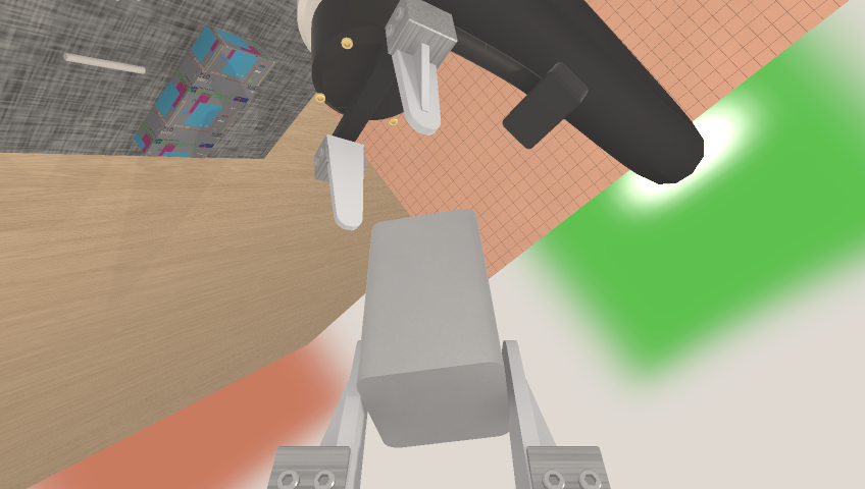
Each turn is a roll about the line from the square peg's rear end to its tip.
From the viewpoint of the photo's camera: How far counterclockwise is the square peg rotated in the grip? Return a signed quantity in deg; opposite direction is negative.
9
